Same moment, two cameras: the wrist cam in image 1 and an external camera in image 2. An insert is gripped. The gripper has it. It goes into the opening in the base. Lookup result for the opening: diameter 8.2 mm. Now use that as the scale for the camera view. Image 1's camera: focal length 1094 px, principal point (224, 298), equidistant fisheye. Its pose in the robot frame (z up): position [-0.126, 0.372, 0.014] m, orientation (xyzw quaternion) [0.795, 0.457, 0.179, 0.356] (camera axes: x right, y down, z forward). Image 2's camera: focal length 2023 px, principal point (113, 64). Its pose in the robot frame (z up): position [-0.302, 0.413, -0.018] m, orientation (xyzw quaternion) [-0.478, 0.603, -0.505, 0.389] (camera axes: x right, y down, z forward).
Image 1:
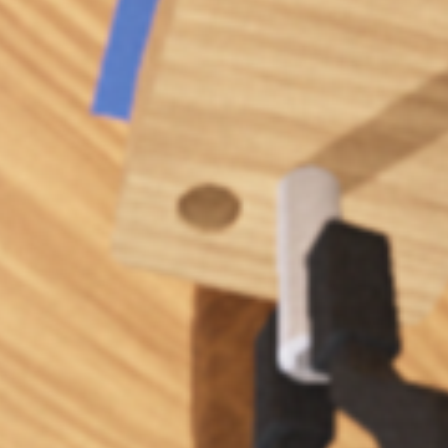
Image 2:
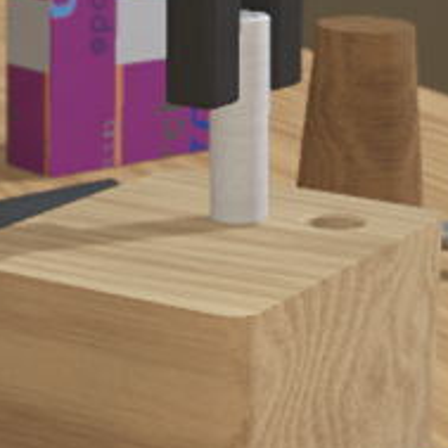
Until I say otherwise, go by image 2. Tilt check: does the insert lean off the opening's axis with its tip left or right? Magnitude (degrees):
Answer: right, 1°

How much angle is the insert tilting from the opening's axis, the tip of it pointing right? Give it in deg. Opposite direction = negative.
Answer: 1

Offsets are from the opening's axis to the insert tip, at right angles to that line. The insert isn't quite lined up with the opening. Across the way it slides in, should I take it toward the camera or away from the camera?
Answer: away

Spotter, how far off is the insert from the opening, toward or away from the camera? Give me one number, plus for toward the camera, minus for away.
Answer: +1.6 mm

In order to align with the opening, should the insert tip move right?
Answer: yes

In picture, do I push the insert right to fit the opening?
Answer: Yes
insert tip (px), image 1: (309, 191)
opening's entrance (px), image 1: (210, 210)
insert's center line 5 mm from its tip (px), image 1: (310, 217)
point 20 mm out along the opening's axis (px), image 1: (202, 325)
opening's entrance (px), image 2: (333, 220)
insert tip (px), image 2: (238, 215)
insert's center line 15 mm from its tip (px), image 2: (239, 109)
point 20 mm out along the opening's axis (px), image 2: (338, 78)
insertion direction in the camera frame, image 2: [-0.01, 0.98, 0.19]
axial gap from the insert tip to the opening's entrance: 0.6 mm
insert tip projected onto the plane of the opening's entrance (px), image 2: (238, 220)
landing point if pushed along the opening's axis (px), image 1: (309, 188)

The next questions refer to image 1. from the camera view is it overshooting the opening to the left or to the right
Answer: to the right

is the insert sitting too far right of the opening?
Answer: yes

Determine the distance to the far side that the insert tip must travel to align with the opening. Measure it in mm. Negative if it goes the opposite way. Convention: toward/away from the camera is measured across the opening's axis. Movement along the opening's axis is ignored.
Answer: 4.3

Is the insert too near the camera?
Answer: Yes
